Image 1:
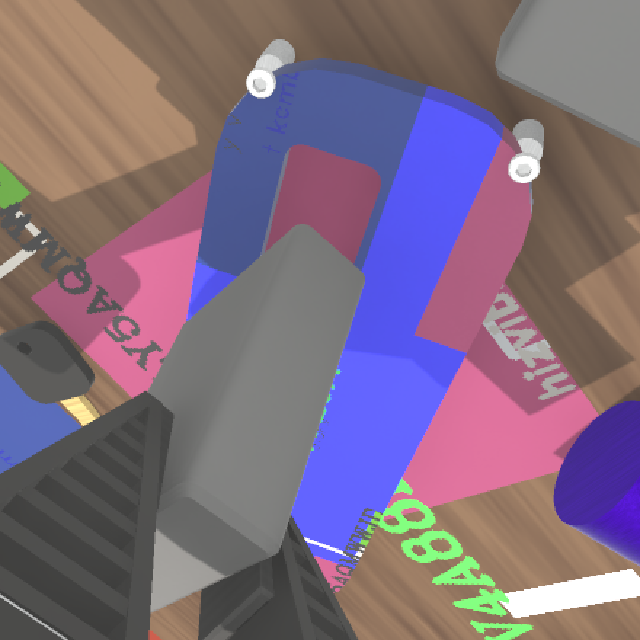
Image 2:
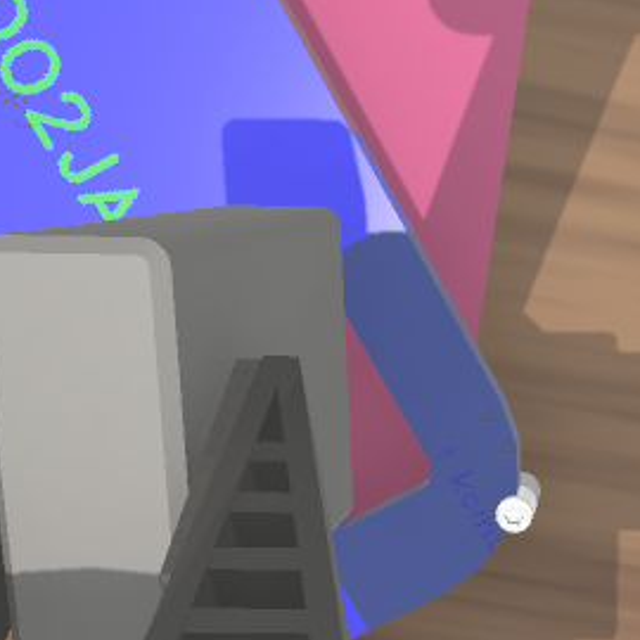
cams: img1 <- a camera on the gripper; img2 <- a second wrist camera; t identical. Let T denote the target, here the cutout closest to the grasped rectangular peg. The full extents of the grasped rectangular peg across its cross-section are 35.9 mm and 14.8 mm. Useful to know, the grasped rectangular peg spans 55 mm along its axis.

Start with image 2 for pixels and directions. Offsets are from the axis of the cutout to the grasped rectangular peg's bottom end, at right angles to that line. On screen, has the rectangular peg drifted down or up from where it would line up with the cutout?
Up
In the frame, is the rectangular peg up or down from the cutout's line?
It's up from the line in the frame.
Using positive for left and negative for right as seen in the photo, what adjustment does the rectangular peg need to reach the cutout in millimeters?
+1 mm
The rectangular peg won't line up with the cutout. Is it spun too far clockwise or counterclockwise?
It's spun 28° too far clockwise.
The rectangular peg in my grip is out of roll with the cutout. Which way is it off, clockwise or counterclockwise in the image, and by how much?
Clockwise, by 28°.
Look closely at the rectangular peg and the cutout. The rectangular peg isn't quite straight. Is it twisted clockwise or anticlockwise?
clockwise
